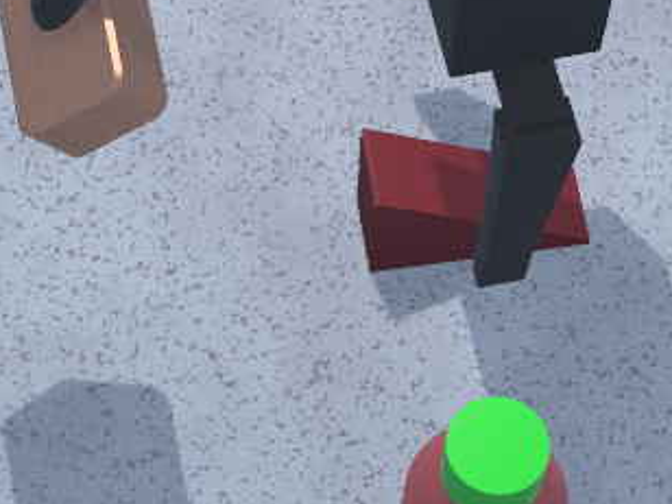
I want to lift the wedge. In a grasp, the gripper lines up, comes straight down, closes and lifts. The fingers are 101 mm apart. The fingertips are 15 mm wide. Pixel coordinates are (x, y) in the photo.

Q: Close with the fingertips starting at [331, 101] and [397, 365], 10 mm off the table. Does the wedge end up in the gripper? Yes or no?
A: Yes
